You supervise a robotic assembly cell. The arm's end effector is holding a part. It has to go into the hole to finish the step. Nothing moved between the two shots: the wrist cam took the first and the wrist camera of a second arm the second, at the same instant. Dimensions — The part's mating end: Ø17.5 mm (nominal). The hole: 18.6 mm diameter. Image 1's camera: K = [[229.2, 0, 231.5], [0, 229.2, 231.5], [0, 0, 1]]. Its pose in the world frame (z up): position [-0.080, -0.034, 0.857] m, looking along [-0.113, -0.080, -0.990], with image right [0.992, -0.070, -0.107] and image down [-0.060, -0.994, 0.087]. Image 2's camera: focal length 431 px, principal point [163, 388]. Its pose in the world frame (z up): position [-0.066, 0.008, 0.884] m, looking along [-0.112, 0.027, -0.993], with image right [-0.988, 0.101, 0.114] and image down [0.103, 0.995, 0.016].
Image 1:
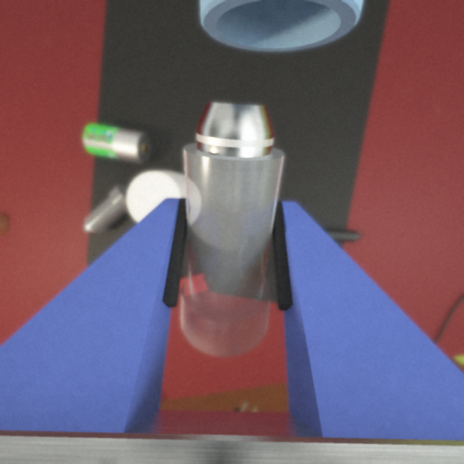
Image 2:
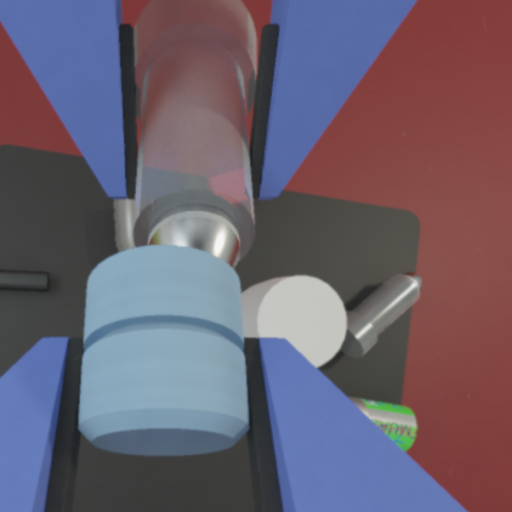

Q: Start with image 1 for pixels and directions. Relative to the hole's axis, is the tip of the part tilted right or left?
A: right
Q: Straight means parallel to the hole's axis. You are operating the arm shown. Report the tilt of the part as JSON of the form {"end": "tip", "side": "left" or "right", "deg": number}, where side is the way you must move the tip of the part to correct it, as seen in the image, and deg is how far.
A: {"end": "tip", "side": "left", "deg": 2}
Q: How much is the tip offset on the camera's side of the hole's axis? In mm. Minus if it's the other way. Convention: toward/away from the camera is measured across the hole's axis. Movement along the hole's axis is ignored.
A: -11
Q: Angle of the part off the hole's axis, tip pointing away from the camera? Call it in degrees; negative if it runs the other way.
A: -5
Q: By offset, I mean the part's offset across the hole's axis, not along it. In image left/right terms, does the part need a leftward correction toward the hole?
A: No
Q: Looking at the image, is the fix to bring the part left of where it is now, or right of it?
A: The fix is to bring it right.
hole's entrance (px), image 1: [276, 29]
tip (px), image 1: [236, 104]
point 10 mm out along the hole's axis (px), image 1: [269, 103]
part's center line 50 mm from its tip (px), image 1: [226, 280]
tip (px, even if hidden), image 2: [193, 277]
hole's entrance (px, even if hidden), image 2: [163, 290]
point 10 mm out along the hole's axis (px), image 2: [163, 236]
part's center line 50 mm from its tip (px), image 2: [192, 101]
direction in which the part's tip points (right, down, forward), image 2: [-0.02, 0.92, -0.40]
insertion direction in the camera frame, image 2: [0.00, 0.95, -0.31]
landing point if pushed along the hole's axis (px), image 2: [194, 323]
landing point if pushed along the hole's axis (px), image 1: [238, 50]
